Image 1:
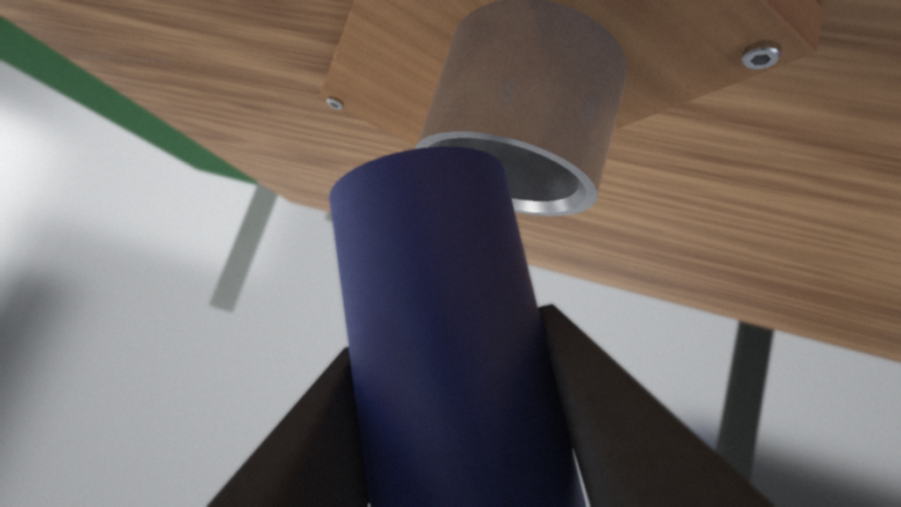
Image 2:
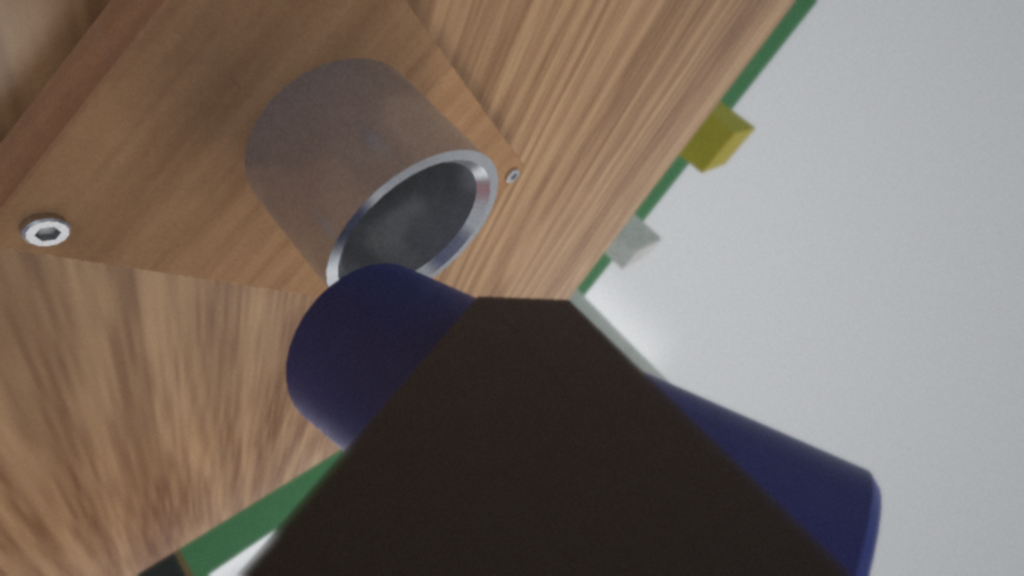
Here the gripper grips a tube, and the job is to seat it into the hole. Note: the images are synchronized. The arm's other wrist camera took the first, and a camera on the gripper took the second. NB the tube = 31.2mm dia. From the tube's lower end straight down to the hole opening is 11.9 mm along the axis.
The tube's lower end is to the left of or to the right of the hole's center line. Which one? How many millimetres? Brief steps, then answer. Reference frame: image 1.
Leading end at [419, 191], hole at [502, 180]
Gap along the axis ≈ 11.9 mm
Pushed straight in, it lands at [438, 132]
Its miss has a component of 75.0 px left
Scale that way ≈ 5.01 px/mm
Offset = 75.0 / 5.01 = 15.0 mm
So: 15.0 mm left
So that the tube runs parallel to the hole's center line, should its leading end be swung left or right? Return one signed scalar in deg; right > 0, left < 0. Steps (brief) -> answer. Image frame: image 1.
Leading end at [419, 191]
50 mm back along its center line: [476, 495]
If it were straight, that would be at [324, 480]
The difference has a component of 148.4 px right
At about 6.46 px/mm, that's 148.4 / 6.46 = 23.0 mm
Its back end leans asin(23.0 / 50) = 27° that way, so its leading end points left
So: 27
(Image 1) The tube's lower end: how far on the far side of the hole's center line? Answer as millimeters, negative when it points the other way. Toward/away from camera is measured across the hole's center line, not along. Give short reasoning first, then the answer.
Image 1: leading end at [419, 191], hole at [502, 180]
Image 2: leading end at [371, 346], hole at [420, 235]
Let g be the gap along the axis, d the offset away from image 1's camera, and s the offset to the right in image 1
s ≈ -15.0 mm
In image 1 it looks 5.8 mm out along the axis: 0.93 g + 0.36 d + 0.03 s = 5.8
In image 2 it looks -19.9 mm across the axis (right is positive): 0.55 d + 0.83 s = -19.9
Solving: g = 12.0 mm, d = -13.5 mm
So: -13.5
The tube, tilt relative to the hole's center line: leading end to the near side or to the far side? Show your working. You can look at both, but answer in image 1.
If it were straight, the tube would be seen about 74° from end-on
It's seen about 67° from end-on
Its back end leans 74 - 67 = 7° to the near side, so its leading end points to the far side
So: Far side
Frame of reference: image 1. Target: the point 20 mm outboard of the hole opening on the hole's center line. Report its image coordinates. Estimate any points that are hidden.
[476, 268]
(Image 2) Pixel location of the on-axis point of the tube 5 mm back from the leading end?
[388, 357]
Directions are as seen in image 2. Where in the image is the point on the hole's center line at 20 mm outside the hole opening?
[486, 307]
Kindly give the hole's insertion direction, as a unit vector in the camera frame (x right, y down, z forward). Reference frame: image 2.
[-0.66, -0.70, 0.28]
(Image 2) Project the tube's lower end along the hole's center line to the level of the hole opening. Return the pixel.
[334, 300]
